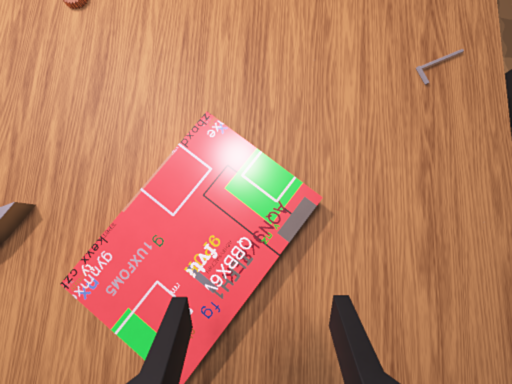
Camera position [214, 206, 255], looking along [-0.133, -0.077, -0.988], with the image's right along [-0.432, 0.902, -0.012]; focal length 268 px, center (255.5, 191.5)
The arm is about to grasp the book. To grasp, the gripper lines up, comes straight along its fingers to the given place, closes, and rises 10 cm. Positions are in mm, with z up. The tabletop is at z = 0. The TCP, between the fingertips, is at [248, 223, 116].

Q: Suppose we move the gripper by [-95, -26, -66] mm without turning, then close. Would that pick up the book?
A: No.

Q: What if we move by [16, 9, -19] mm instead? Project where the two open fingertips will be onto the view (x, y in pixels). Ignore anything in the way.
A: [200, 338] and [325, 337]

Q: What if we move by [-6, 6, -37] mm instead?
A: [217, 290] and [327, 289]

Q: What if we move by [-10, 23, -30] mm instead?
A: [244, 300] and [359, 299]

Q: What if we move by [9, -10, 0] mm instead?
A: [162, 320] and [303, 319]
